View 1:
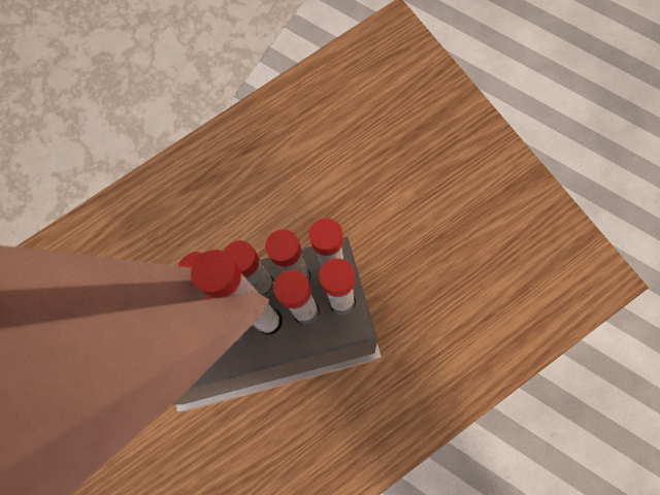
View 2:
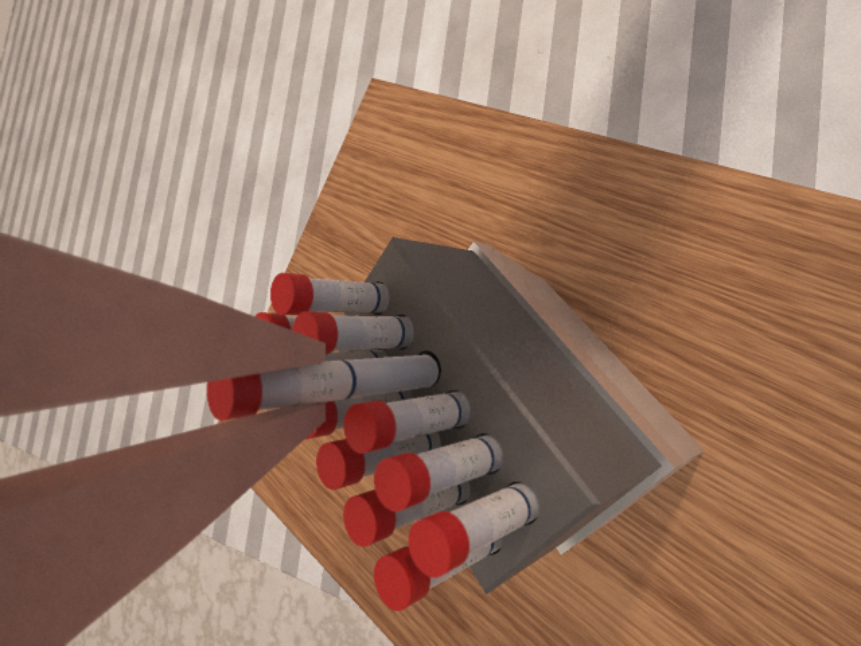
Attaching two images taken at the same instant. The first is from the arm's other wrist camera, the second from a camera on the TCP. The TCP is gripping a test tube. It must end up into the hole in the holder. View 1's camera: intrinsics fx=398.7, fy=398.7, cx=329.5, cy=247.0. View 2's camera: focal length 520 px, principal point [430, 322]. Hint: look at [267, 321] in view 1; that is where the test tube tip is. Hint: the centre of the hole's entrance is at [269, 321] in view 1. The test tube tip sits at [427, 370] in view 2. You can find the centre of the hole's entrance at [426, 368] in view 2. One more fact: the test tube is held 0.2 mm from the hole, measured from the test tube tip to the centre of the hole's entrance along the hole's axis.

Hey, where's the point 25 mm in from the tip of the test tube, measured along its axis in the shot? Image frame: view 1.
[254, 309]
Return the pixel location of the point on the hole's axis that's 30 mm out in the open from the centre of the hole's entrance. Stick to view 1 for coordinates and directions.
[253, 306]
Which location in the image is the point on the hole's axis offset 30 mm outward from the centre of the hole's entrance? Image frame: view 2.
[362, 375]
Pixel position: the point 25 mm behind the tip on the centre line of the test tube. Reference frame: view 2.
[375, 376]
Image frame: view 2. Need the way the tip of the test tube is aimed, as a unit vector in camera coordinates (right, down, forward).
[0.66, 0.00, 0.75]
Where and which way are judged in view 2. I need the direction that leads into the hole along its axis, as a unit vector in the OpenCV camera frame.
[0.66, 0.00, 0.75]
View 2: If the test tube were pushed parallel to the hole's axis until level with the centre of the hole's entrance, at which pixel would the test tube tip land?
[427, 370]
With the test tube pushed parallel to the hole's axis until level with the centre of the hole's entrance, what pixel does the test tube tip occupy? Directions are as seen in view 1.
[267, 321]
